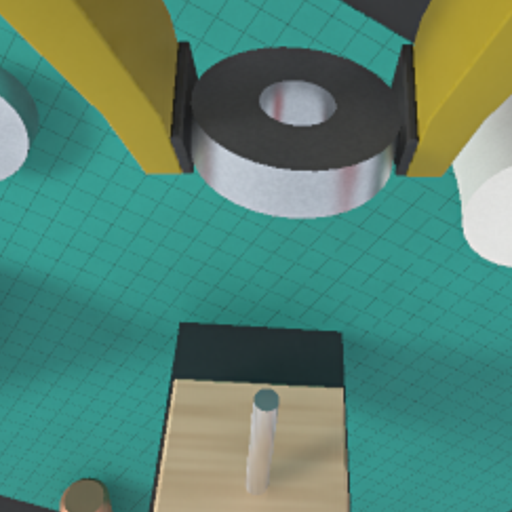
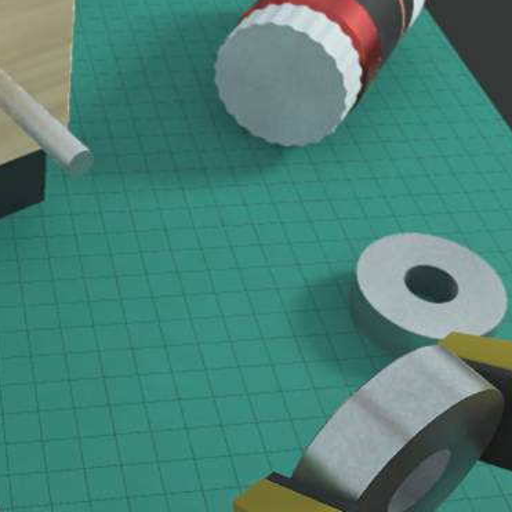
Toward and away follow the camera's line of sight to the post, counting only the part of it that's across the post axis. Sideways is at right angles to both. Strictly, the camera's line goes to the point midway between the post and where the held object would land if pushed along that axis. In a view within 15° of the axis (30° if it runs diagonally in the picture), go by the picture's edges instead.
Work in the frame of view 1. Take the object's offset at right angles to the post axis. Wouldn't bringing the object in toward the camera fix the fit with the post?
Yes

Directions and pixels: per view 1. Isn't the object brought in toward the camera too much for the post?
No

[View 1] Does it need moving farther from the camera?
No.

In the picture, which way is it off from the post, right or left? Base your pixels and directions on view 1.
left
